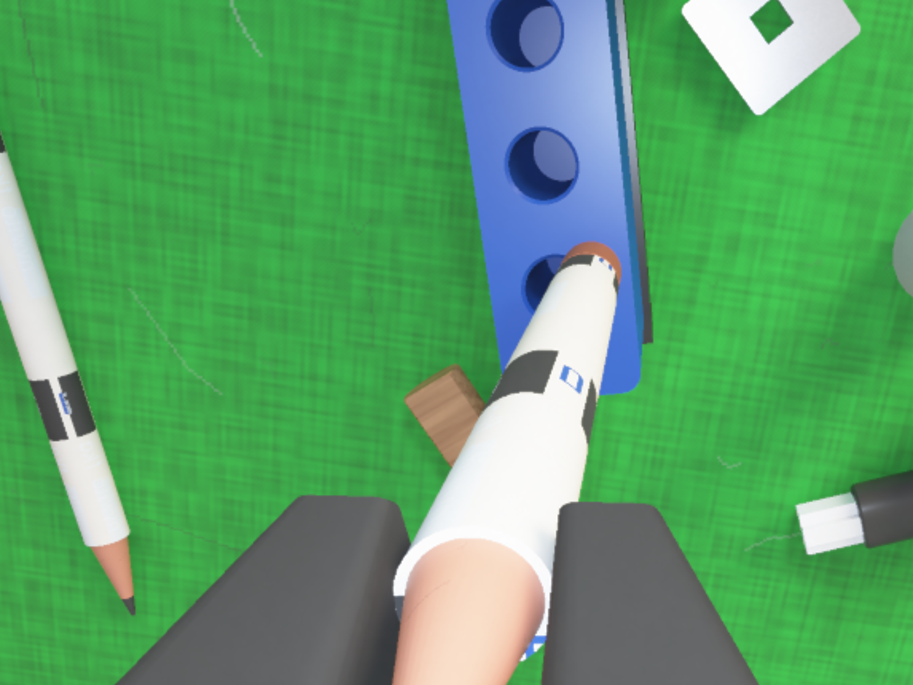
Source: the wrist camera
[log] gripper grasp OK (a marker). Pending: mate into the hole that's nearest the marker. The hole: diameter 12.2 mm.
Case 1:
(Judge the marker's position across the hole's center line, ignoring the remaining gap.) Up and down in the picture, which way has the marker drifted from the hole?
Up
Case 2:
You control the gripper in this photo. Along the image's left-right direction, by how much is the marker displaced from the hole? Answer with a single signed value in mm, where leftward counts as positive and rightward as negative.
-6.6 mm
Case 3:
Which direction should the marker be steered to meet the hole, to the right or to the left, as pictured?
It should be steered to the left.
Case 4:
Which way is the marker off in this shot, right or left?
It's off to the right.
